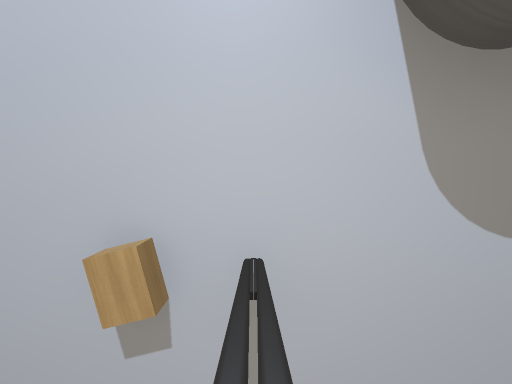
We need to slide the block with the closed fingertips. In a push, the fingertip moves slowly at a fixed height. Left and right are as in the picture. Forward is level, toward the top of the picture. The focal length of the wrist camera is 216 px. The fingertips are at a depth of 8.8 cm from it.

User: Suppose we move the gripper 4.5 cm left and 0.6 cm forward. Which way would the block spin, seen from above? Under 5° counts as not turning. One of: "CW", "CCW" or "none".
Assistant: CCW

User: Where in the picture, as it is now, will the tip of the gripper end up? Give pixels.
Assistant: (142, 247)

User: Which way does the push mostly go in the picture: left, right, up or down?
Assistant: left

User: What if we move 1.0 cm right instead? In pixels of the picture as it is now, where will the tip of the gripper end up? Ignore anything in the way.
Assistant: (276, 261)
